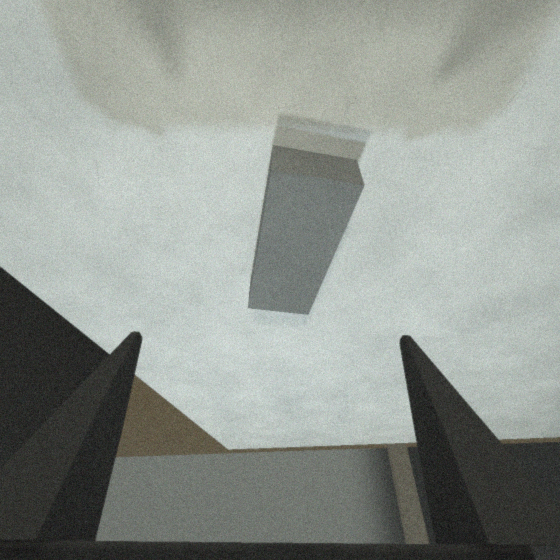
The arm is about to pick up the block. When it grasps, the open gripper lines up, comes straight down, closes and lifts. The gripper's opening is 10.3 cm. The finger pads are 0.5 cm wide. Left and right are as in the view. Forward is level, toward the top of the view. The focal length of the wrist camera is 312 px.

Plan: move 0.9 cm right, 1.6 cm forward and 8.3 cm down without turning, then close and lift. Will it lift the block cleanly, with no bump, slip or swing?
Yes

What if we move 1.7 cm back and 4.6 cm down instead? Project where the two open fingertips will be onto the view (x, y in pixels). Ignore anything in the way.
(177, 275) and (370, 278)

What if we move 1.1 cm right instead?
(168, 334) and (428, 337)

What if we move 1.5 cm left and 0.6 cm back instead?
(108, 340) and (359, 344)
